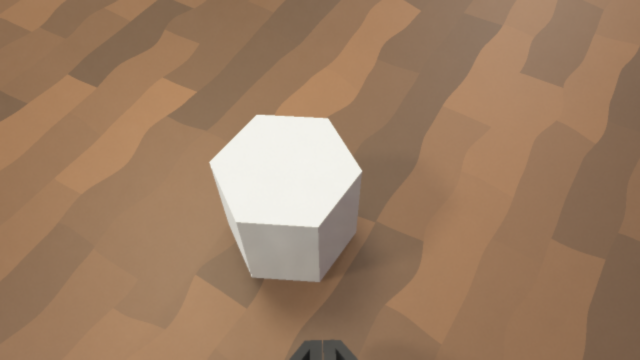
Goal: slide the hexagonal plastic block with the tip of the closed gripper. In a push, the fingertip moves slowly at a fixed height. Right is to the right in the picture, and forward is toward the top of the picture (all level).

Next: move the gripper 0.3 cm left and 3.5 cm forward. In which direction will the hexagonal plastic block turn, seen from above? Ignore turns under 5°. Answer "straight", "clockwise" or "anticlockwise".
anticlockwise

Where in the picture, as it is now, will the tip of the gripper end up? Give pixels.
(312, 226)
